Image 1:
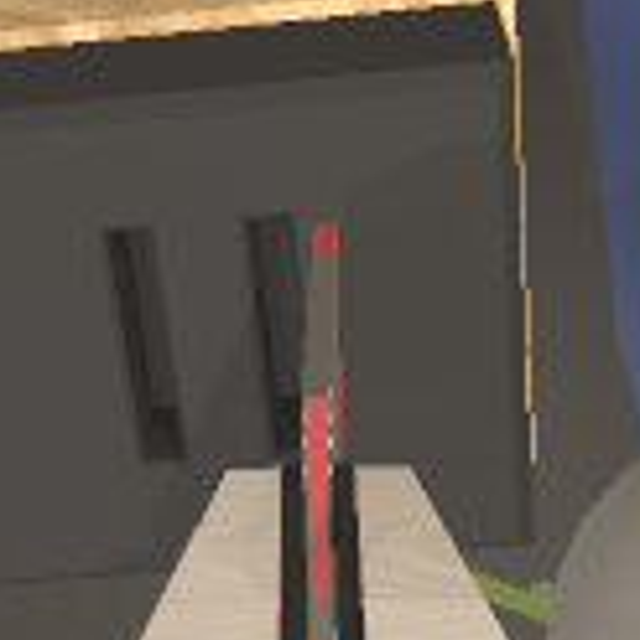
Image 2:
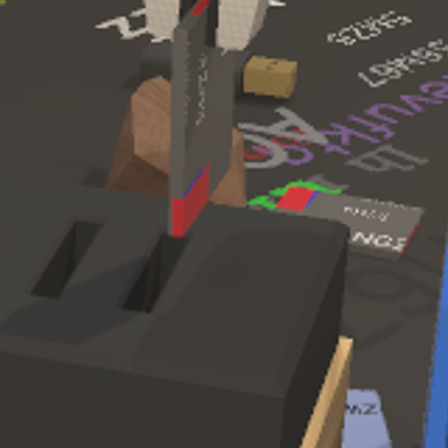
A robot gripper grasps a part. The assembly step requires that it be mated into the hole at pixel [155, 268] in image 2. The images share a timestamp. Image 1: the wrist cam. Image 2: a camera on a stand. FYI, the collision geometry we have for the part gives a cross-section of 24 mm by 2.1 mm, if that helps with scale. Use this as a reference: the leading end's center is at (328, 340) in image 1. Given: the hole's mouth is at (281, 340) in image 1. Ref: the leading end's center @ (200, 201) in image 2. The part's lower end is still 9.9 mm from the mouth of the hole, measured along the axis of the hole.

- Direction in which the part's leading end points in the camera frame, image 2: [0.07, 0.87, 0.49]

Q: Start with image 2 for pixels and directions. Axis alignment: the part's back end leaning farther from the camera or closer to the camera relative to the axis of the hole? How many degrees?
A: Closer, 1°
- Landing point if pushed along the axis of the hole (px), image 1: (328, 296)
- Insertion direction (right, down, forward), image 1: [0.03, -0.50, 0.87]
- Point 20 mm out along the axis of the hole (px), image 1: (275, 438)
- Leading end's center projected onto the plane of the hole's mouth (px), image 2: (196, 260)
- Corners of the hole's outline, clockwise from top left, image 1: (245, 222), (287, 218), (314, 451), (274, 454)
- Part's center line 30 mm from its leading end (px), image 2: (205, 11)

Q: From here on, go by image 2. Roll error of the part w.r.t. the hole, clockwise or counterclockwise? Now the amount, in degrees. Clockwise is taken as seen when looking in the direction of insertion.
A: Clockwise, 5°
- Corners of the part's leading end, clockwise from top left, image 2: (217, 165), (230, 167), (182, 238), (168, 236)

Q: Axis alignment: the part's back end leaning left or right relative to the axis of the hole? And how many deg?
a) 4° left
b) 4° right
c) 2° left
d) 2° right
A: c

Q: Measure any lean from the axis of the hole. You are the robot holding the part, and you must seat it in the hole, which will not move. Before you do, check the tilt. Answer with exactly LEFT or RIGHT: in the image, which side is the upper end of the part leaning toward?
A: LEFT
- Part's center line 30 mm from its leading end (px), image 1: (318, 518)

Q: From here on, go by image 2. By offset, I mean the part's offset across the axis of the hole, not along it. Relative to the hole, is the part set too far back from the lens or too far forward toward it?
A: Too far back from the lens, 3 mm.

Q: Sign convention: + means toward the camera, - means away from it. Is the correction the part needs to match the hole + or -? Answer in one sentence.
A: The correction is +.

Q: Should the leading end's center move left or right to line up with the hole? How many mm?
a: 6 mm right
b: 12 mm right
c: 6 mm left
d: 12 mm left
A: c

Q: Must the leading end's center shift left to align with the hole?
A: Yes

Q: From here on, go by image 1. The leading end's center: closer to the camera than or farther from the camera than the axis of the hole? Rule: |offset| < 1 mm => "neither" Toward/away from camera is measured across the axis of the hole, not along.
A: Closer

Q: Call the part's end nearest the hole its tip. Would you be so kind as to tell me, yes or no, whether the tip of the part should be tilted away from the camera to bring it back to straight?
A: Yes
